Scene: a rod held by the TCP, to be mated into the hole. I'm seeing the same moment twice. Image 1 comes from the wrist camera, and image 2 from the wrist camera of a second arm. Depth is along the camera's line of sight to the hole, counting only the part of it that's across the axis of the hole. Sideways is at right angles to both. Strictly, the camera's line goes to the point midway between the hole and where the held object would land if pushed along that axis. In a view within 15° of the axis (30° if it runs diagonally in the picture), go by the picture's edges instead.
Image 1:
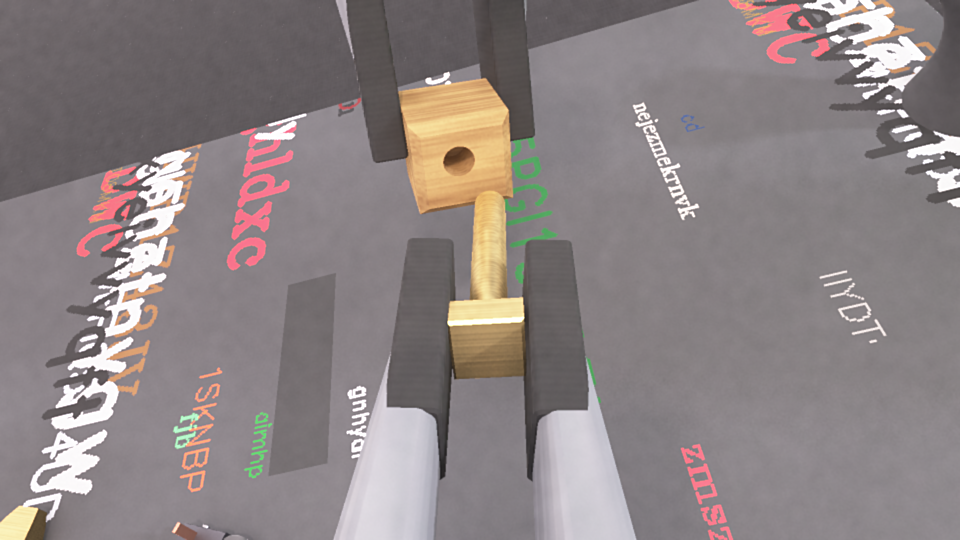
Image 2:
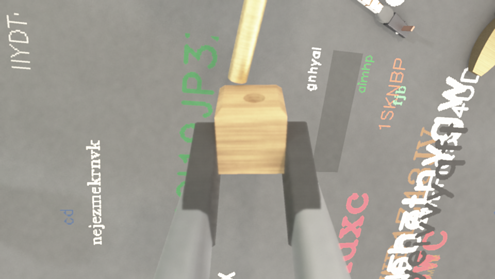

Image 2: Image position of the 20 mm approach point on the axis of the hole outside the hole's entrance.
x=254, y=36
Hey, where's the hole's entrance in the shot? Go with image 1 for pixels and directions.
x=459, y=161
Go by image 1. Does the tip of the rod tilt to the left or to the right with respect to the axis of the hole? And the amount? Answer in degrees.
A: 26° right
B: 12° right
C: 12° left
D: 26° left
B
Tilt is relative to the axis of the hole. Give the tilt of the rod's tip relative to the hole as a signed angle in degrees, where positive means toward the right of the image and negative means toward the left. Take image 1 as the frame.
+12°
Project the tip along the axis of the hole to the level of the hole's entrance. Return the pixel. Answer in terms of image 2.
x=237, y=84
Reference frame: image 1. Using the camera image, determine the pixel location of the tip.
x=489, y=204
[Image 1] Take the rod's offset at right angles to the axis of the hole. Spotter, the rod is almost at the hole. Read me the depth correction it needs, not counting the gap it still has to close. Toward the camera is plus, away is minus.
+12 mm
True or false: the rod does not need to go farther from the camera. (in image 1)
True
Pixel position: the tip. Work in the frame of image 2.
x=237, y=78
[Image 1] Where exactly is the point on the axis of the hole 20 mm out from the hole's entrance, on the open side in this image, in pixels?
x=478, y=203
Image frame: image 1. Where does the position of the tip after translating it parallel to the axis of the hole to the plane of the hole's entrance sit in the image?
x=487, y=199
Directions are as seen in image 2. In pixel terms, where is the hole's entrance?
x=254, y=97
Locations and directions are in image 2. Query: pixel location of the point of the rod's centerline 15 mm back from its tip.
x=246, y=37
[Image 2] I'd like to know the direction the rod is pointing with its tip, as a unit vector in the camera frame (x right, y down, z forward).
[-0.23, 0.80, 0.56]
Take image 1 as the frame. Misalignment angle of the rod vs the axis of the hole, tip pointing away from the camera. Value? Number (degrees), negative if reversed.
7
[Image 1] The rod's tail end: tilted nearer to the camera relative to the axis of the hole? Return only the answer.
Yes
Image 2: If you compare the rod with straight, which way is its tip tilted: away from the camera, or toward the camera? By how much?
Away from the camera, 3 degrees
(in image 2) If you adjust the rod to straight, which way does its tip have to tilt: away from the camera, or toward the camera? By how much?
Toward the camera, 3 degrees
